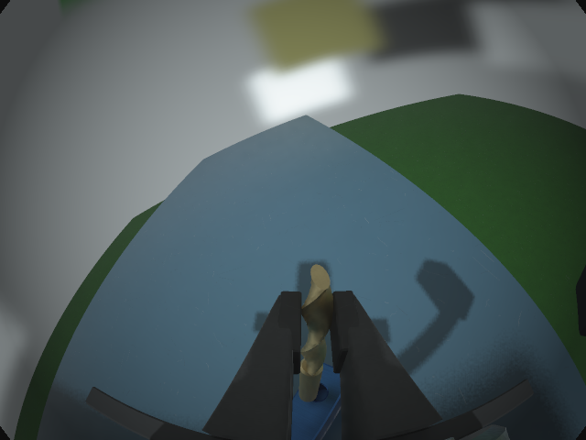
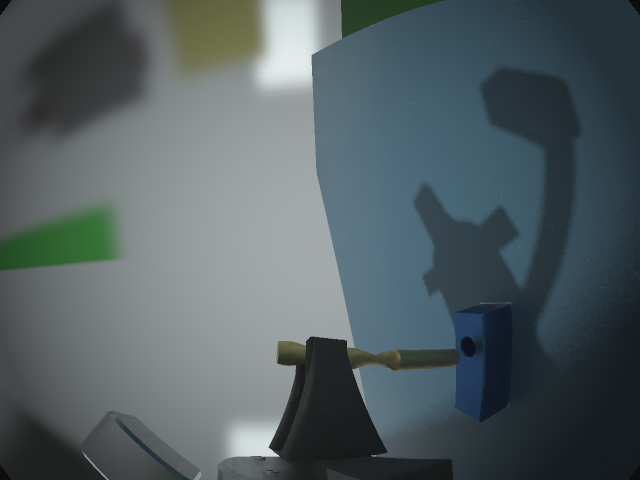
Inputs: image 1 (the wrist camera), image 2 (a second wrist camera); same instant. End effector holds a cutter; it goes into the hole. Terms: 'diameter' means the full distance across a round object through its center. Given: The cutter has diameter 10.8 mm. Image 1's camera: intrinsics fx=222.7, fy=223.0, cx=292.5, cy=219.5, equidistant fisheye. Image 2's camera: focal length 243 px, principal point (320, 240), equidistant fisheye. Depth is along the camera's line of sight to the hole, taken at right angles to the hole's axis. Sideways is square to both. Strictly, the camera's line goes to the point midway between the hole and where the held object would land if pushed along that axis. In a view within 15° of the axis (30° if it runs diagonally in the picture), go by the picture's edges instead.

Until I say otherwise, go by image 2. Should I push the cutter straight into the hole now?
Not yet. Swing the cutter's back end 11° down in the image and 13° away from the camera, pivoting on its leading end. Move the cutter 2.9 mm up in the image and 4.2 mm towards the camera. Then slide it straight in.
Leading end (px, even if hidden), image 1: (307, 394)
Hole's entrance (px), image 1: (317, 392)
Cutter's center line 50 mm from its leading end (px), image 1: (312, 361)
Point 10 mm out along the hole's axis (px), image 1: (314, 390)
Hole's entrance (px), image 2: (467, 347)
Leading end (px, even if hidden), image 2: (454, 357)
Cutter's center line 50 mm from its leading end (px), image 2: (384, 360)
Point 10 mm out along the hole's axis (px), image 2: (455, 352)
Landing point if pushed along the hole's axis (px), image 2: (464, 353)
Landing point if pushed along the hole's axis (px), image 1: (310, 396)
